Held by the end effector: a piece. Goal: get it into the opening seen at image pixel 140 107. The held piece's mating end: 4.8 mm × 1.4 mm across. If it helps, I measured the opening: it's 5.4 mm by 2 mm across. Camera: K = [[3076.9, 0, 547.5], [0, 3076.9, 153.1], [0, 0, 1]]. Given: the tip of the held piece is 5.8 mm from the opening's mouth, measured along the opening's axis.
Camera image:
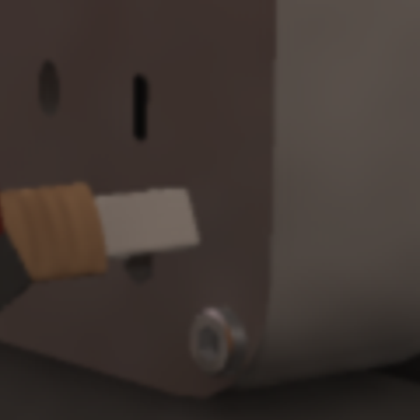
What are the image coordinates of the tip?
(189, 218)
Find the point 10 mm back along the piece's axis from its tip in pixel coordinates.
(71, 231)
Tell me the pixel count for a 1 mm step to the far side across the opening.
7.5
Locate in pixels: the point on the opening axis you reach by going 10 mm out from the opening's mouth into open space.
(37, 117)
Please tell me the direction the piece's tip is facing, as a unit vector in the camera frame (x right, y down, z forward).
[0.81, -0.08, 0.58]
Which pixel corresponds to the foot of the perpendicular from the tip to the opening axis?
(81, 113)
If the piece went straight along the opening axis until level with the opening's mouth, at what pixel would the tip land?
(248, 210)
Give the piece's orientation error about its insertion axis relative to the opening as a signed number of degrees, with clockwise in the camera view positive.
-28.3°
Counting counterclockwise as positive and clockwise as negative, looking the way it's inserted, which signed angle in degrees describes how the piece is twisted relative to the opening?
28.3°
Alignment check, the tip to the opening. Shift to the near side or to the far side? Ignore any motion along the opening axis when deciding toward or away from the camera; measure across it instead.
far side
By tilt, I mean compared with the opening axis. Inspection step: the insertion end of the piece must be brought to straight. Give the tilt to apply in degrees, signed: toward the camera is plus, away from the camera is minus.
-8.7°
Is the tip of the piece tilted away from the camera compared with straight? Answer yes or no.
no
